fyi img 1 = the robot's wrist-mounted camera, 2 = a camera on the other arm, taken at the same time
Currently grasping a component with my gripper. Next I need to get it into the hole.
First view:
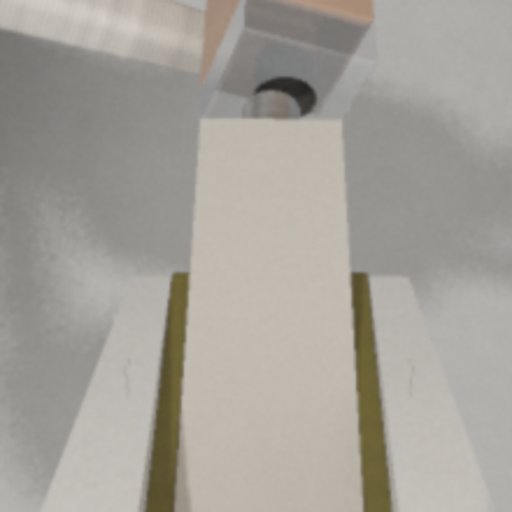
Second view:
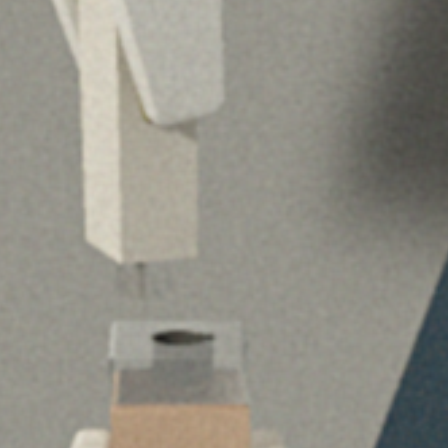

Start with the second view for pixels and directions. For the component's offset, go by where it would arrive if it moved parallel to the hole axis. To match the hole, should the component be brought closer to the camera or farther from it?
Farther
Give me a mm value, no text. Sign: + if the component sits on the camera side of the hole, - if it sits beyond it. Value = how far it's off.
3
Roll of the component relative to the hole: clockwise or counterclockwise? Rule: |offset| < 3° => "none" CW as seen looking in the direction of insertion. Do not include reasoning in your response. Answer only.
counterclockwise
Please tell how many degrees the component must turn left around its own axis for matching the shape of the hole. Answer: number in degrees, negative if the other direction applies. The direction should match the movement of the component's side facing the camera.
19
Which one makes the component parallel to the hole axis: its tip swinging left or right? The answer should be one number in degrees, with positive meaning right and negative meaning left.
0
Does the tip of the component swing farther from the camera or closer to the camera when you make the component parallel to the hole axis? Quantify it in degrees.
0°
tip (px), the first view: (271, 110)
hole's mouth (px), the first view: (284, 99)
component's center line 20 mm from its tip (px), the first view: (270, 266)
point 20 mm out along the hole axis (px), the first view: (285, 241)
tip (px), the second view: (140, 292)
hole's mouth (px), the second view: (178, 337)
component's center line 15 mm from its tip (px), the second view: (138, 171)
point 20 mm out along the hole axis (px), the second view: (178, 183)
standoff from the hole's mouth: 7 mm
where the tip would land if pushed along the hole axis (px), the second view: (141, 345)
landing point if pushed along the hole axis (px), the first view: (271, 63)
